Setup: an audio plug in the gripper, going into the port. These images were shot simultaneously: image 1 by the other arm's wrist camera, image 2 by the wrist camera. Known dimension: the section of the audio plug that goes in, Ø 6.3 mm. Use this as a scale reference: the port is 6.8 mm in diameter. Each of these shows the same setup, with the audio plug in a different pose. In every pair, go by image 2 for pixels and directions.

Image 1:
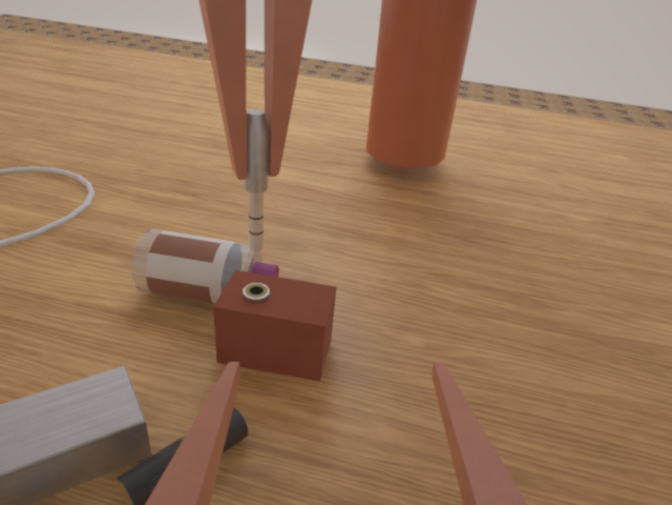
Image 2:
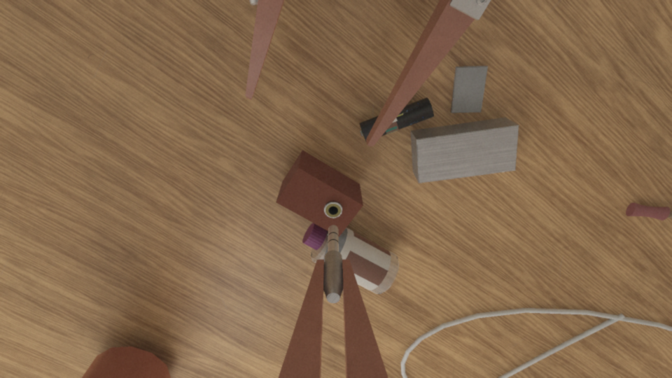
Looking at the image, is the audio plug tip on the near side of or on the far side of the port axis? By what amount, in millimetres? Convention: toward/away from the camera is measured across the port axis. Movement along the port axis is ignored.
0.0 mm

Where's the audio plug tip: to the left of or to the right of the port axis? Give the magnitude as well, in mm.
0.0 mm

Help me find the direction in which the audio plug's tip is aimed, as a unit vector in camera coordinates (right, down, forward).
[0.00, -0.43, 0.90]

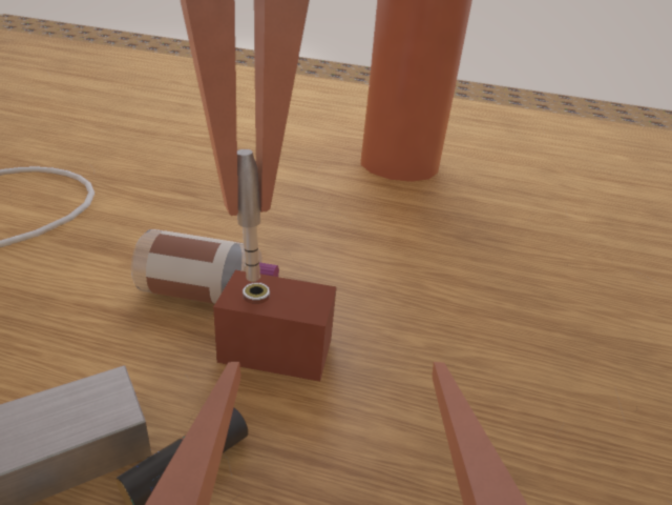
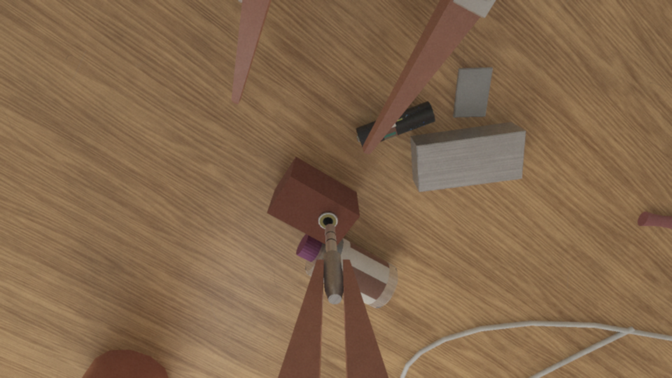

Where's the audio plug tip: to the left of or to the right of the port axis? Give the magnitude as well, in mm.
Right, 1.4 mm

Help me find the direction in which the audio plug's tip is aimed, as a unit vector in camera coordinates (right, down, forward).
[-0.05, -0.45, 0.89]

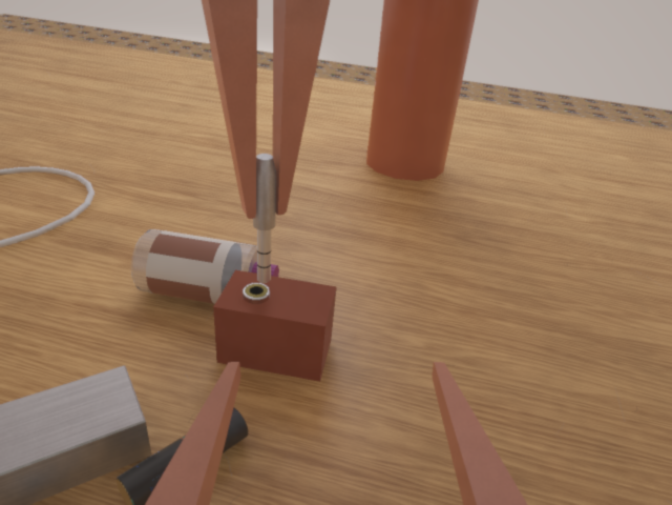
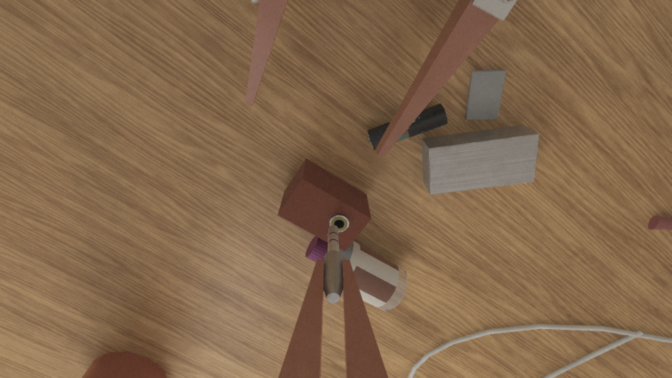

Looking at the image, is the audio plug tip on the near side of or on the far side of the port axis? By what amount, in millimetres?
Far side, 0.3 mm

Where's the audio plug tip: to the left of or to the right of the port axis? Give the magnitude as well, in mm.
Left, 3.8 mm

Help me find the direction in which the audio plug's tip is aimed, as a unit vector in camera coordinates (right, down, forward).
[0.00, -0.43, 0.90]
